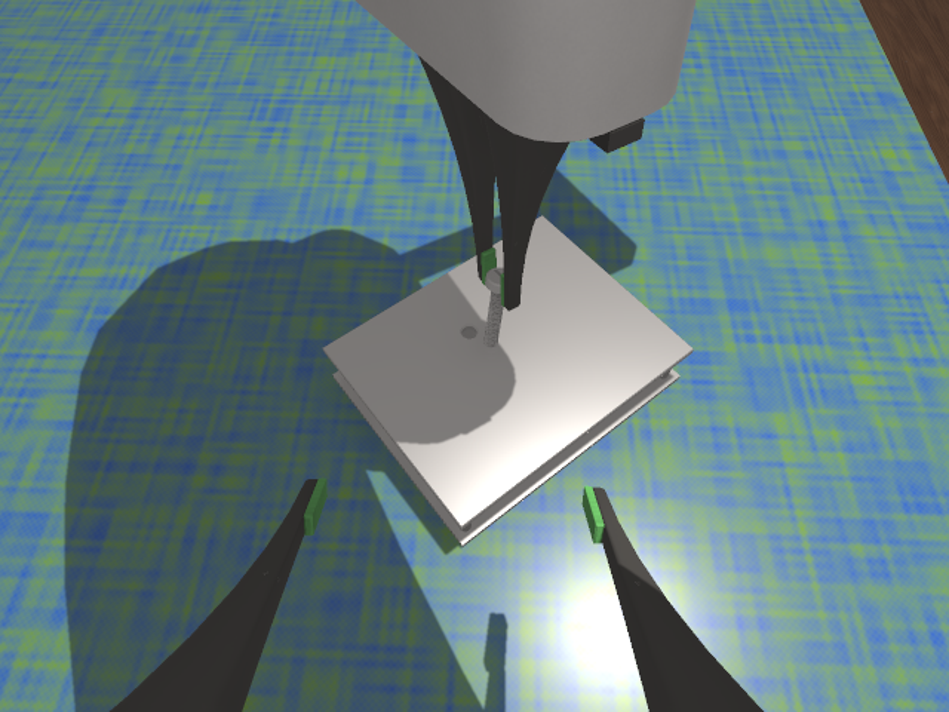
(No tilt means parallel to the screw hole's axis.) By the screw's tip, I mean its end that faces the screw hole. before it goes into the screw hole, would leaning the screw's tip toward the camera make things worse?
yes
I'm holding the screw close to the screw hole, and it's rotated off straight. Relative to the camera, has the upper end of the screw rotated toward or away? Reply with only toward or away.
away
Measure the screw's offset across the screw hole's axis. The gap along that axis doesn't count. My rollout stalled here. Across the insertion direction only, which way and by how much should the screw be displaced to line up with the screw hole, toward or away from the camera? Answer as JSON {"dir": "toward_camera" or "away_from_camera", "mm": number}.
{"dir": "away_from_camera", "mm": 6}
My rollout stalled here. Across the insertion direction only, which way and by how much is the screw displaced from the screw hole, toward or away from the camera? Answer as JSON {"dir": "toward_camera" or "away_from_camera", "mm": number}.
{"dir": "toward_camera", "mm": 6}
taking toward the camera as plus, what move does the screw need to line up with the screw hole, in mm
-6 mm
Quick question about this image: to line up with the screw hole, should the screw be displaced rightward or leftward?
It should be displaced leftward.
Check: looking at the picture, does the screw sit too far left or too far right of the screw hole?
Too far right
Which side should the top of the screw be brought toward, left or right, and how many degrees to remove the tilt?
Left, 5°
